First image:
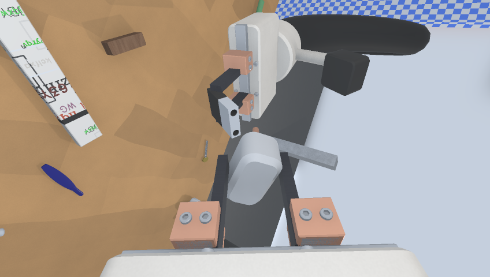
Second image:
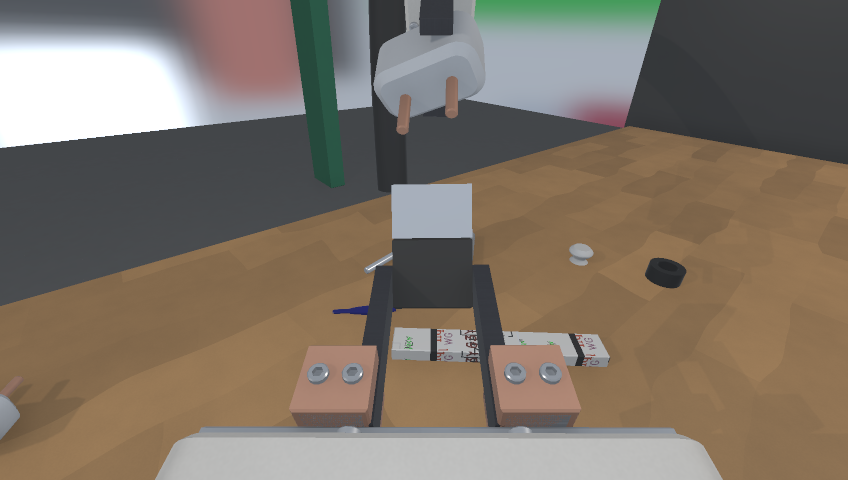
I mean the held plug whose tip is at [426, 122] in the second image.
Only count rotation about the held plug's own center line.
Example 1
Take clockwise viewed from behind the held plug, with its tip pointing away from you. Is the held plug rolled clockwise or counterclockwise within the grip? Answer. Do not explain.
clockwise
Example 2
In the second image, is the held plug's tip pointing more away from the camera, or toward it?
toward
